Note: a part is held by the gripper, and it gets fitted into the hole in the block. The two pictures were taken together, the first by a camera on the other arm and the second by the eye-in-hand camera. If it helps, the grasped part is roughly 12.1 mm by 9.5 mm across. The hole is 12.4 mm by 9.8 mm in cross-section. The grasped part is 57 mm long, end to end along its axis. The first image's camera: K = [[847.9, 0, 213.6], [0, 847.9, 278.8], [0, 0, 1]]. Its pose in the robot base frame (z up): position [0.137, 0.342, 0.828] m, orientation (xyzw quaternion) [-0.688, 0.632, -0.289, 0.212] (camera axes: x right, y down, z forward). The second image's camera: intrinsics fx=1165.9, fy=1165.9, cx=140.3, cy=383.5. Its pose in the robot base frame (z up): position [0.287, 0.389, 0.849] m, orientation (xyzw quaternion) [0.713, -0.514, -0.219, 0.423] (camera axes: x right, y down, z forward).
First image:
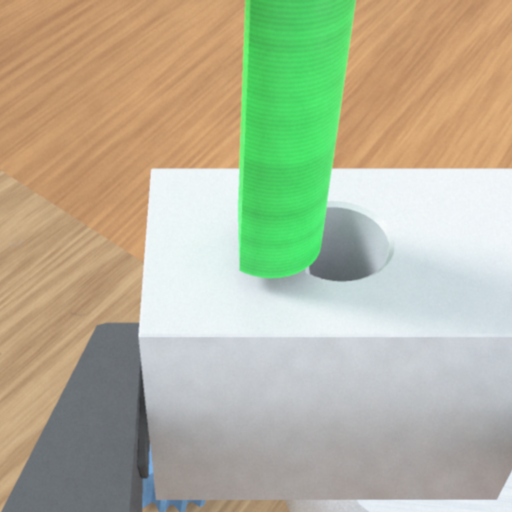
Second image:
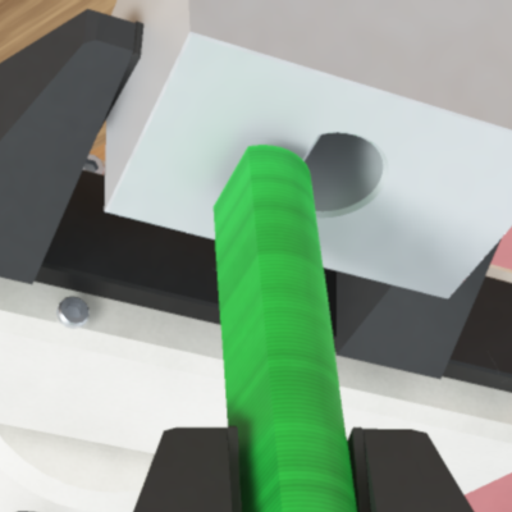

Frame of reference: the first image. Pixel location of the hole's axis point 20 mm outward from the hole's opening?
(358, 99)
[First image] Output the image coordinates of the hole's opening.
(337, 239)
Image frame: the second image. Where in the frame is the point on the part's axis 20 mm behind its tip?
(271, 320)
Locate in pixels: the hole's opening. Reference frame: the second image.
(329, 176)
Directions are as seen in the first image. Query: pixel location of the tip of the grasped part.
(268, 239)
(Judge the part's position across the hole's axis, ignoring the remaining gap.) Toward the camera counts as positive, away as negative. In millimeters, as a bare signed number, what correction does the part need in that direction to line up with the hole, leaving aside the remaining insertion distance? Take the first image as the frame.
-3
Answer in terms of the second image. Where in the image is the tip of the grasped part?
(257, 184)
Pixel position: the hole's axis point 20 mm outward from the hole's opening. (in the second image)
(348, 309)
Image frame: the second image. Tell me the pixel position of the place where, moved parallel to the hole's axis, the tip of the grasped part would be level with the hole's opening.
(256, 171)
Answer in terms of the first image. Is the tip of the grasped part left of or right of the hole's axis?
left
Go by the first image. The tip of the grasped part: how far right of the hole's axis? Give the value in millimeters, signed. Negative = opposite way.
-8
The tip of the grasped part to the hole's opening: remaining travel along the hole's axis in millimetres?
2 mm
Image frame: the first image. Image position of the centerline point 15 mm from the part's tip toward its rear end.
(276, 135)
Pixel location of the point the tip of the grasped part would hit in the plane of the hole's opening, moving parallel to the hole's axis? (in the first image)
(267, 252)
